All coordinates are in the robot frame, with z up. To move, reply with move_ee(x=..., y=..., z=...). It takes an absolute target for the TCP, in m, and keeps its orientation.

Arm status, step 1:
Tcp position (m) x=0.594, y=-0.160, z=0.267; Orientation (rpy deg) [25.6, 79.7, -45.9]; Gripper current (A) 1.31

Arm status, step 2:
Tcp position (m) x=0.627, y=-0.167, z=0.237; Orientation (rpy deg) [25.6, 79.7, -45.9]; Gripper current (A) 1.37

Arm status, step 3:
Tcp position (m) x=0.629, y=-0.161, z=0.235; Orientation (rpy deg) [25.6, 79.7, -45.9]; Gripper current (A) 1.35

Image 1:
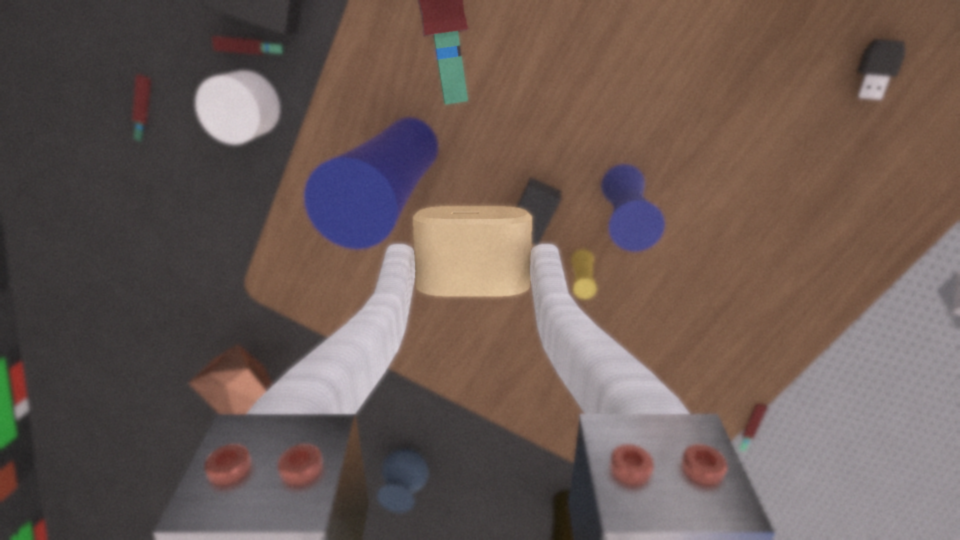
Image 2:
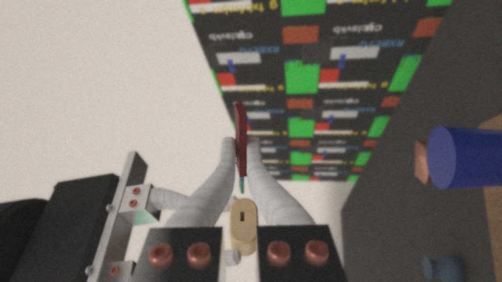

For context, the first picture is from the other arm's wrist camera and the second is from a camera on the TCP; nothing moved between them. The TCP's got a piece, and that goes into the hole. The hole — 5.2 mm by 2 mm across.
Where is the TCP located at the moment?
x=0.629, y=-0.161, z=0.235
